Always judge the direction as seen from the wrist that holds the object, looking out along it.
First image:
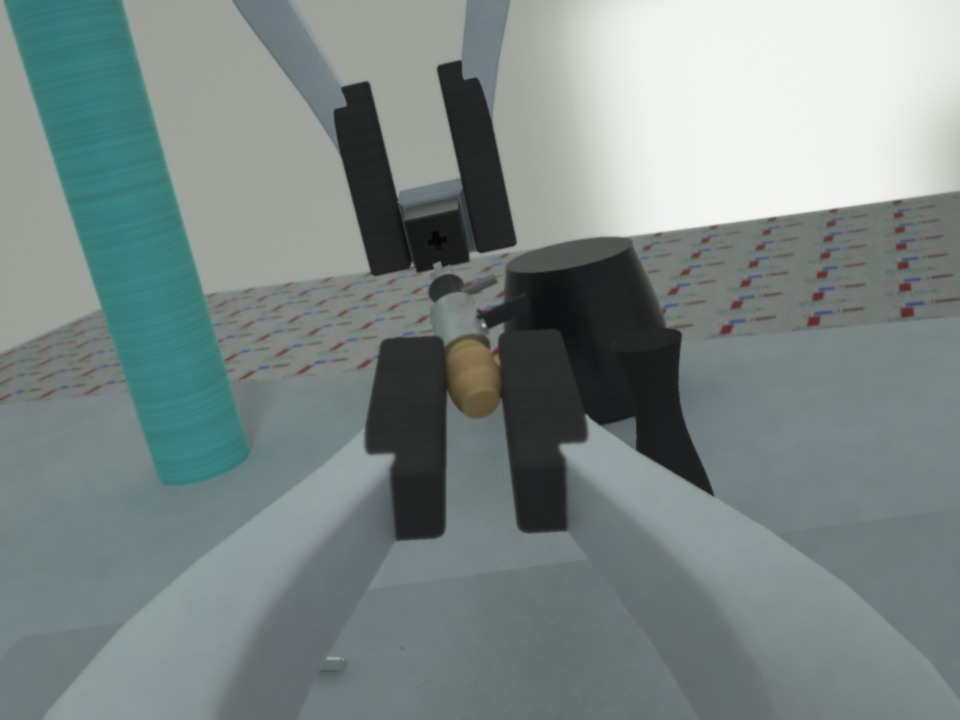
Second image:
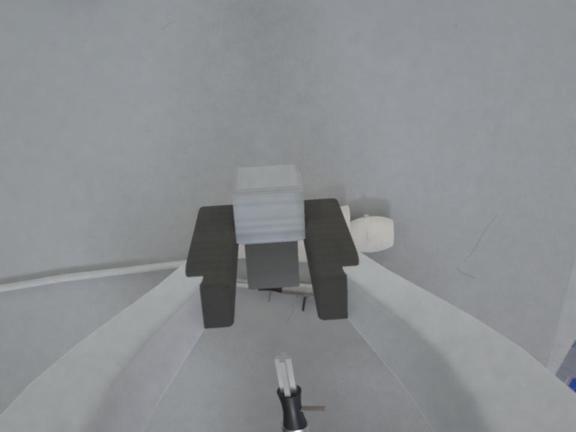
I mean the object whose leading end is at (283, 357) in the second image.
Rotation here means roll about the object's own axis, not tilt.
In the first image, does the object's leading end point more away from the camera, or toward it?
Away

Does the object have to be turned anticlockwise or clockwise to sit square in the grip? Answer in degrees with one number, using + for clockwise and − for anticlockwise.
21
